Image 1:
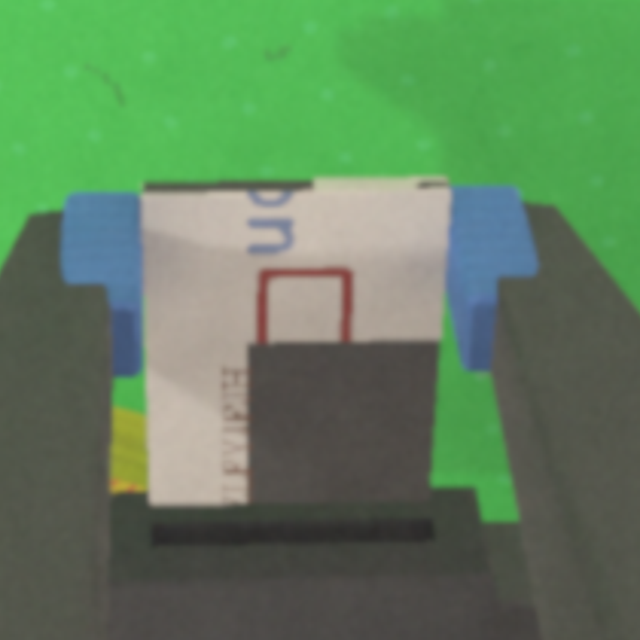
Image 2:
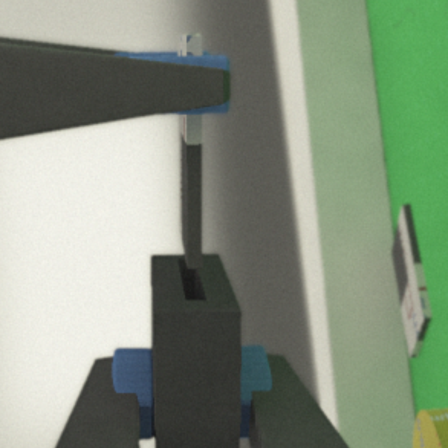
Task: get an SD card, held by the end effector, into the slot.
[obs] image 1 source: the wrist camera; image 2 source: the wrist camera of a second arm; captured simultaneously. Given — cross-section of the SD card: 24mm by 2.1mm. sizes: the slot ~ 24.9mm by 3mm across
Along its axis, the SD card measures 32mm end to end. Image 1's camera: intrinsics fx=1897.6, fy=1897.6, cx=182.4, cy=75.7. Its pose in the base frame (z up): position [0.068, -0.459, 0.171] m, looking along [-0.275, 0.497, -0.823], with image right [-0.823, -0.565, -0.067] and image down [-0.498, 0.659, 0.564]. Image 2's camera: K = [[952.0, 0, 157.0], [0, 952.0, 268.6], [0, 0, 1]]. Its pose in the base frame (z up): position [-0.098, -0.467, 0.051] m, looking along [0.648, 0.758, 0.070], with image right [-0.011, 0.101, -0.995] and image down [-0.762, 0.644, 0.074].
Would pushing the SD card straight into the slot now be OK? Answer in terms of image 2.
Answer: Yes. It's lined up and straight, so slide it straight in.
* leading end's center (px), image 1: (289, 495)
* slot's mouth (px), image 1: (292, 531)
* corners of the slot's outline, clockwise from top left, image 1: (150, 522), (432, 517), (436, 541), (150, 546)
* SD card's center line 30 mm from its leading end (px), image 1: (294, 206)
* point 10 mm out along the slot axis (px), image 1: (293, 443)
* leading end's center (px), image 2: (189, 250)
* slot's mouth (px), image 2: (190, 277)
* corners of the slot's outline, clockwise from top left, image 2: (177, 259), (195, 258), (206, 300), (185, 300)
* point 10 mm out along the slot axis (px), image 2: (190, 213)
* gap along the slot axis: 4.3 mm
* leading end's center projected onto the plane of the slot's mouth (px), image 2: (189, 277)
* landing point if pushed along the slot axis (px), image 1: (288, 533)
